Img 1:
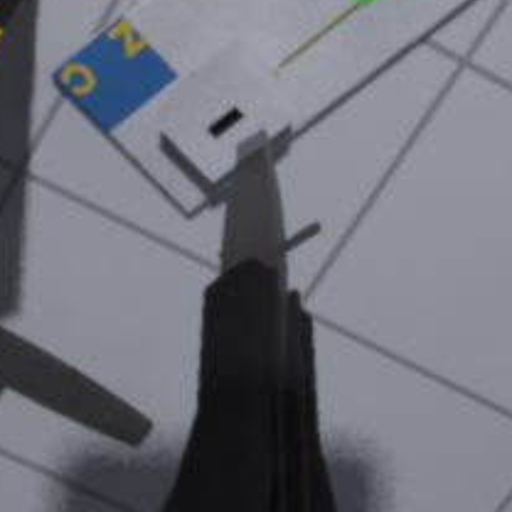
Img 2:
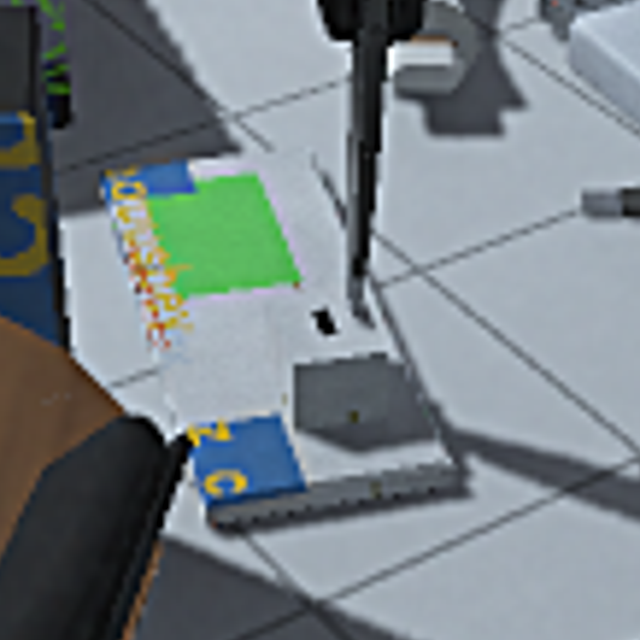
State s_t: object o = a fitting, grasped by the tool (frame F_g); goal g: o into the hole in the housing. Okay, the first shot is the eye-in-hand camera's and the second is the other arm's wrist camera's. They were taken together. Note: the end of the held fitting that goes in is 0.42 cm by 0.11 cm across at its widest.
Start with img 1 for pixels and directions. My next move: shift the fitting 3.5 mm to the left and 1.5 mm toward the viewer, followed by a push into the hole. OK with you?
Not yet. Swing the fitting's tail end 2° to the left and 2° toward the viewer, pivoting on its tip. Roll it 5° anticlockwise, as seen from its tail end. Then make that move, and guide it straight in.
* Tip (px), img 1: x=252, y=138
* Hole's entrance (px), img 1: x=225, y=122
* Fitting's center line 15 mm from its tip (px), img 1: x=252, y=201
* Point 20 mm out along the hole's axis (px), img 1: x=216, y=199
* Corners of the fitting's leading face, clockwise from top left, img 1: x=236, y=144, x=263, y=127, x=268, y=133, x=241, y=150
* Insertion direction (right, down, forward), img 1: [0.03, -0.34, 0.94]
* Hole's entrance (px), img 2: x=325, y=322
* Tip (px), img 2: x=353, y=305
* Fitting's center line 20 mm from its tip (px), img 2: x=363, y=151
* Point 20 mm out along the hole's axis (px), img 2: x=322, y=168
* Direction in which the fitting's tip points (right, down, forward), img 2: [-0.12, 0.79, 0.61]
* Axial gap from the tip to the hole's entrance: 0.8 mm
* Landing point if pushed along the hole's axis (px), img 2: x=353, y=311
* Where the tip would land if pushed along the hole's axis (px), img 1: x=252, y=136
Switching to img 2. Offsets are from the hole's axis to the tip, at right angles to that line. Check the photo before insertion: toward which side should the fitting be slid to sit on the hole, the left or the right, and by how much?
The left, 3.2 mm
